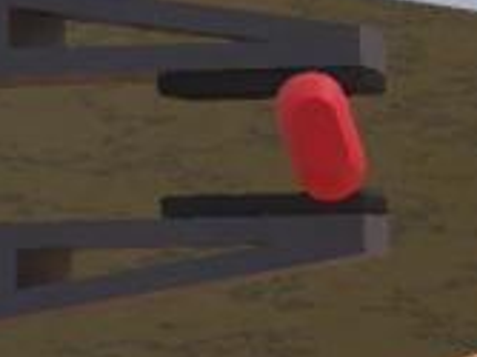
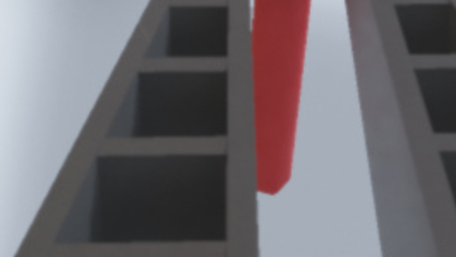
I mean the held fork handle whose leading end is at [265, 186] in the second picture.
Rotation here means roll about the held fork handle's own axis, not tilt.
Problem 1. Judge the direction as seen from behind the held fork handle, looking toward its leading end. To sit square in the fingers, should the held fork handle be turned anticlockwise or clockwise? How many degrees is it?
17.0 degrees anticlockwise
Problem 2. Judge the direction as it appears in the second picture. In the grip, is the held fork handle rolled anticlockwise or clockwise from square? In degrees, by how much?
17.0 degrees clockwise
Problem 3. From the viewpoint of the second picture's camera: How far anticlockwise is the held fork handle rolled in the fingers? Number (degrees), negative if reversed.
-17.0
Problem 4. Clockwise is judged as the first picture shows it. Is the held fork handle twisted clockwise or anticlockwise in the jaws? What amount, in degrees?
17.0 degrees anticlockwise
